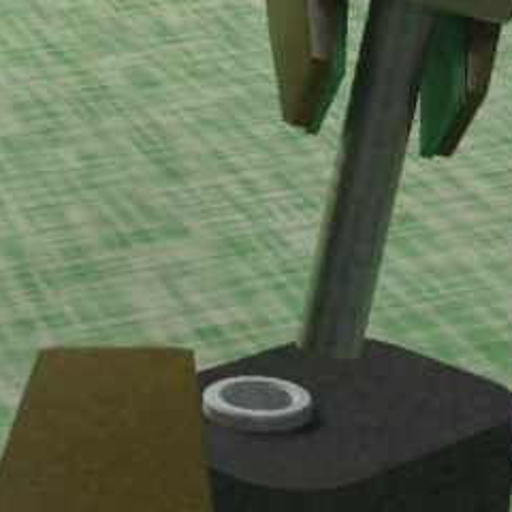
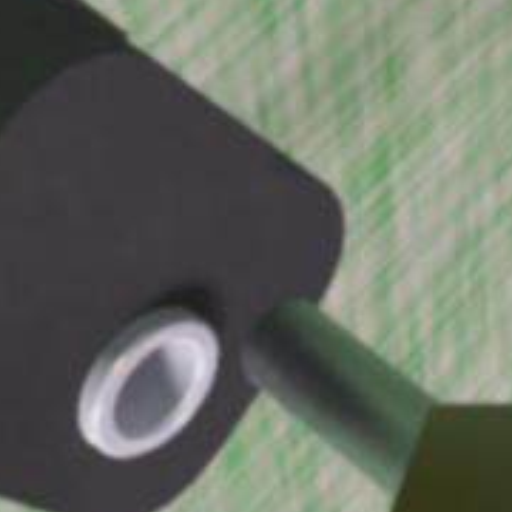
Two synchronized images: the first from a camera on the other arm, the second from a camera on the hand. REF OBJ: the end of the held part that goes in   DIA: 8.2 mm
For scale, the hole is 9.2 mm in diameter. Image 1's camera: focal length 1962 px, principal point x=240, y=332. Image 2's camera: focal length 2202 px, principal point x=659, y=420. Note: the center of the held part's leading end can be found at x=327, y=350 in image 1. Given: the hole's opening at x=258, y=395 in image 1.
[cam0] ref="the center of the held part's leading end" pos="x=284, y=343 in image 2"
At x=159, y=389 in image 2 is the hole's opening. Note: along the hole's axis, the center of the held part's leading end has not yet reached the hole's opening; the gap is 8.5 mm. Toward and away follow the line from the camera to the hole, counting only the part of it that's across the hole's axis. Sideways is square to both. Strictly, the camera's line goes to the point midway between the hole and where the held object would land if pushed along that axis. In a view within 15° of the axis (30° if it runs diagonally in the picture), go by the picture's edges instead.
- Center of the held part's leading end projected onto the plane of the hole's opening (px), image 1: x=322, y=414
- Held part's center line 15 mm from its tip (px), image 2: x=391, y=429
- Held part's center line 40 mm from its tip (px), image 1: x=399, y=27
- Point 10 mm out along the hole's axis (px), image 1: x=262, y=321
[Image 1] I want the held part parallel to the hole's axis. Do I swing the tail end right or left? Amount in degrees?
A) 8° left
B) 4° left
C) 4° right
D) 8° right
A
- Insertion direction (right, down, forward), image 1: [-0.05, 0.94, 0.35]
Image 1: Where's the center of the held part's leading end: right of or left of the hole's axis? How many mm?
Right, 8.2 mm
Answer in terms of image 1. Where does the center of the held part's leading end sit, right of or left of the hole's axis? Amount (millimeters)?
Right, 8.2 mm
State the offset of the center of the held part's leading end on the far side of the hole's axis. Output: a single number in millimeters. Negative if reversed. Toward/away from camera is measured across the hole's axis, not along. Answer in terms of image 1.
-5.0
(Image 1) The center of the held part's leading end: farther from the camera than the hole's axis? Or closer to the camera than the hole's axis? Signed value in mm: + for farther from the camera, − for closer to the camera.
-5.0
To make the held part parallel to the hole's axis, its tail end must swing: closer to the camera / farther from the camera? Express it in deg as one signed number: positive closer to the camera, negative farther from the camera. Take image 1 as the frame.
11
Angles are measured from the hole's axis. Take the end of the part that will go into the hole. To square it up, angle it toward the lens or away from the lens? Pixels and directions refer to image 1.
Away from the lens
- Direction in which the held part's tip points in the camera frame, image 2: [-0.66, -0.47, 0.59]
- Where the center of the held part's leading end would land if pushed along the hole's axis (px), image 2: x=212, y=292
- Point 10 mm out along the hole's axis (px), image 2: x=241, y=451
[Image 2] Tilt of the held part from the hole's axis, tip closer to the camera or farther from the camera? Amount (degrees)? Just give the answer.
Farther, 14°
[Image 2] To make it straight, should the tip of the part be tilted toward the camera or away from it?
The tip should be tilted 14° toward the camera.
